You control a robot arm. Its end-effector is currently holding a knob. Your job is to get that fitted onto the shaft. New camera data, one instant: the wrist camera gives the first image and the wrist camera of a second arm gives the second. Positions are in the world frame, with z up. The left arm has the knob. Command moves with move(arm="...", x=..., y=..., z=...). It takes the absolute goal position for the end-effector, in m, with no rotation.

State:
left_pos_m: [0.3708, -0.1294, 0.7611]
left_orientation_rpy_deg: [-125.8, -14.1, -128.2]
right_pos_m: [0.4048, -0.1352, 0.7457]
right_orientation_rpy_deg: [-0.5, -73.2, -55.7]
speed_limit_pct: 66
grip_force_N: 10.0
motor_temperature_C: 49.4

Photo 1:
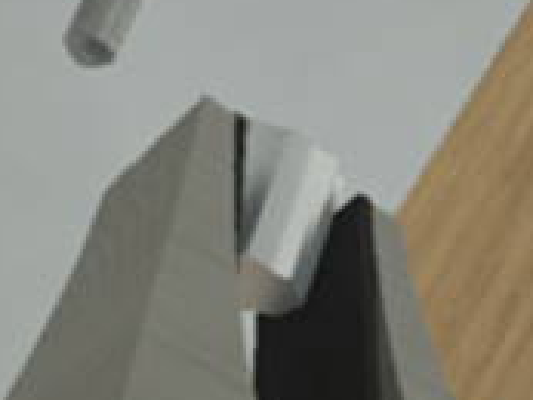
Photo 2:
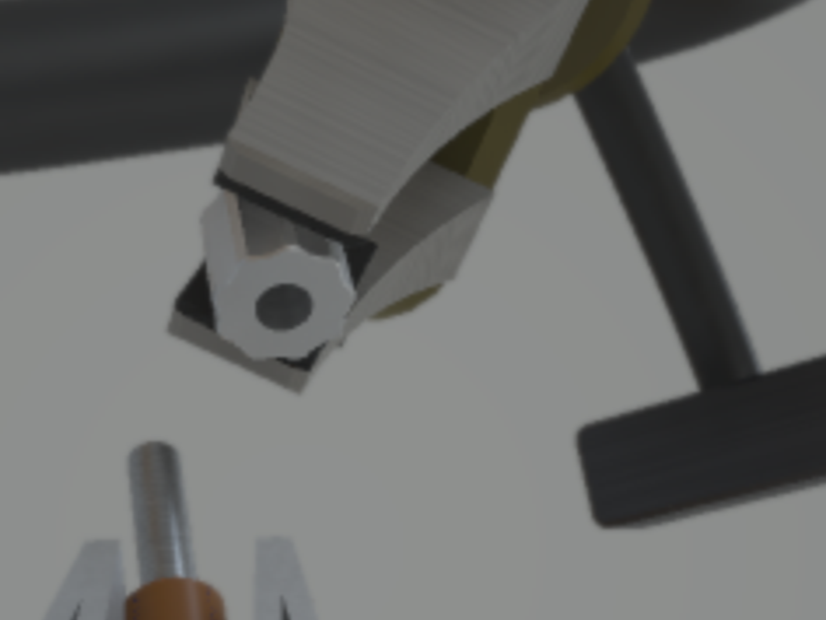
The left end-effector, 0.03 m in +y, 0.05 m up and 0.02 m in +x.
move(arm="left", x=0.3908, y=-0.0994, z=0.8111)
